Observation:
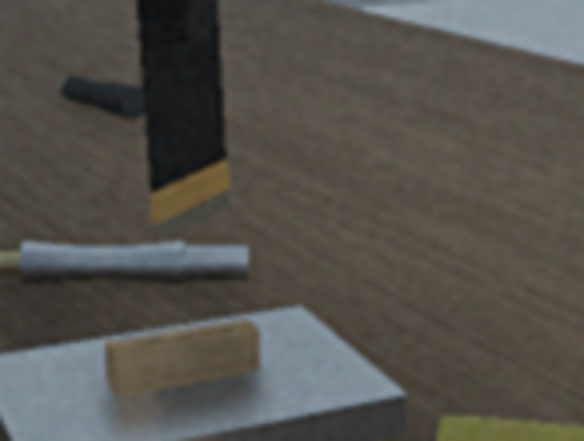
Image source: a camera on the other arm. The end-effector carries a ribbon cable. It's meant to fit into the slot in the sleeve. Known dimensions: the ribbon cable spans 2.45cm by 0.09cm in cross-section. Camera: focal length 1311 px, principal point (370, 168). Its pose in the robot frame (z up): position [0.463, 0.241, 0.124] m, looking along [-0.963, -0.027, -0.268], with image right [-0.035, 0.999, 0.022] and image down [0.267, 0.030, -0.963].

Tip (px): (193, 224)
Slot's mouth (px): (183, 336)
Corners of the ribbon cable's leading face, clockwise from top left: (153, 243), (226, 206), (229, 207), (157, 244)
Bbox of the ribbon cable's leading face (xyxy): [153, 206, 229, 244]
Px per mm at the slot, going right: 4.9
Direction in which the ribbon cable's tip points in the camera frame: [0.02, 0.96, 0.29]
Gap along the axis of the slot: 2.6 cm
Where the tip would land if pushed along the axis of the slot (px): (195, 348)
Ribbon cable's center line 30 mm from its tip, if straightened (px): (191, 73)
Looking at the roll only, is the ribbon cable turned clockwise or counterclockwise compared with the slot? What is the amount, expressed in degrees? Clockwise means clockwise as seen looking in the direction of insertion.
Counterclockwise, 35.0°
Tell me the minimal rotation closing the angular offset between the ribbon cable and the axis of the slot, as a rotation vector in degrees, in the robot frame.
[-3, -1, 0]
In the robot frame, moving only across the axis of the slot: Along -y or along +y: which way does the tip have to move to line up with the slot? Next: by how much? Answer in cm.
-y, 0.3 cm
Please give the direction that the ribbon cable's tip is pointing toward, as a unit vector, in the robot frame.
[-0.02, 0.04, -1.00]
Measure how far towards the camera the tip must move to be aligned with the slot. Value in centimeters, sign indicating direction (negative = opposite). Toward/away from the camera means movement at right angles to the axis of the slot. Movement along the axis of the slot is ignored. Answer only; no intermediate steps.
-0.6
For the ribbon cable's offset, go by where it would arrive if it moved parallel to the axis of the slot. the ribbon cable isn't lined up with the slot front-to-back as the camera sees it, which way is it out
forward, toward the camera
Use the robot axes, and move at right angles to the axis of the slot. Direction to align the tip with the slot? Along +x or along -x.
-x
